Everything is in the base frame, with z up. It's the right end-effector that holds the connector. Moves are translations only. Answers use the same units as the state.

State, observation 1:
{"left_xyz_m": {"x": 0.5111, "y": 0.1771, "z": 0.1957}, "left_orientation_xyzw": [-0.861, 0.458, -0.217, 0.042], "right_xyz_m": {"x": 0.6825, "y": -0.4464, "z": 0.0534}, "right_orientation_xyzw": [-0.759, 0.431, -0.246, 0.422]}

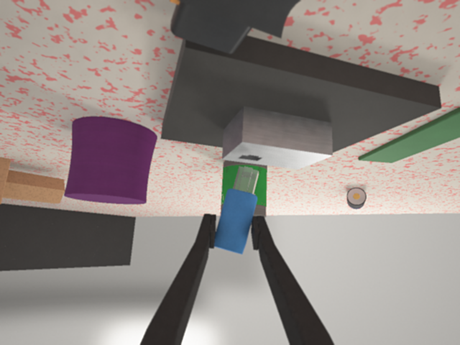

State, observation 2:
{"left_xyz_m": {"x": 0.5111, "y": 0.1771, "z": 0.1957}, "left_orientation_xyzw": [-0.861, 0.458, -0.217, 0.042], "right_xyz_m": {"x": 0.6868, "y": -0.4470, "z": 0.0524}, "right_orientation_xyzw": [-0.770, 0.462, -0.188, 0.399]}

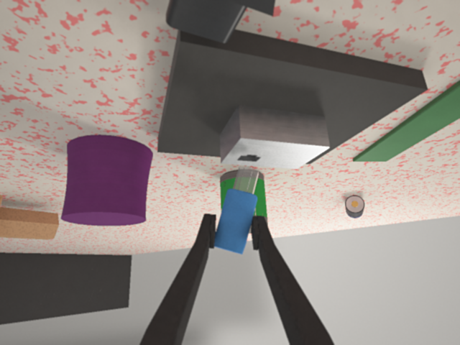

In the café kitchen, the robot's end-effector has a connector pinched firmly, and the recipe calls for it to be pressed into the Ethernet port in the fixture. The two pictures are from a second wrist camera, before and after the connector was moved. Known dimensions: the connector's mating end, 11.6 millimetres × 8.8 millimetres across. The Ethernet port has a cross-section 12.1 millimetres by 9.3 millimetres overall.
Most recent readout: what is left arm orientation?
[-0.861, 0.458, -0.217, 0.042]
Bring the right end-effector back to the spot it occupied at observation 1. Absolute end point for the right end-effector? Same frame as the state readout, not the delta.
{"x": 0.6825, "y": -0.4464, "z": 0.0534}
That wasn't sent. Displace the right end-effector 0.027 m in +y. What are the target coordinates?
{"x": 0.6868, "y": -0.4200, "z": 0.0524}
